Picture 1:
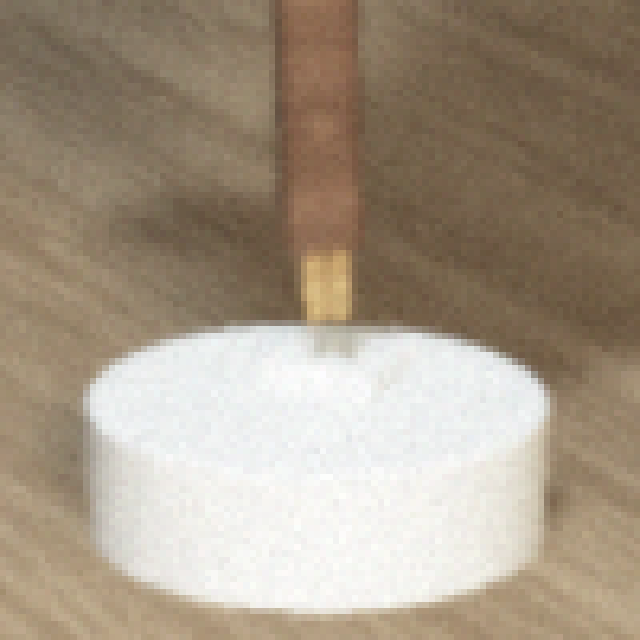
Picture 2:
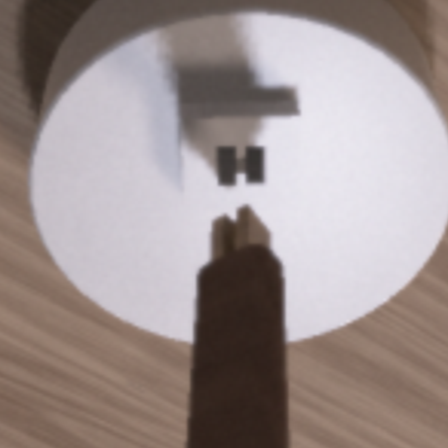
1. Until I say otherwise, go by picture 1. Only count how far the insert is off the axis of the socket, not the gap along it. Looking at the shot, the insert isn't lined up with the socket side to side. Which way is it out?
Left
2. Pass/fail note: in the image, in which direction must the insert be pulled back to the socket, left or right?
Right
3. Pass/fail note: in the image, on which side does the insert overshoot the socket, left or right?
Left
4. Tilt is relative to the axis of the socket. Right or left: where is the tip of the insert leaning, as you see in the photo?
right
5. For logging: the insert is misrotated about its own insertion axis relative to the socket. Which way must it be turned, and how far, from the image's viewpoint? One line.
clockwise 31 degrees
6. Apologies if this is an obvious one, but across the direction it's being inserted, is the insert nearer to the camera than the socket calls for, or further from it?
nearer
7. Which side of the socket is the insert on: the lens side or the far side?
the lens side
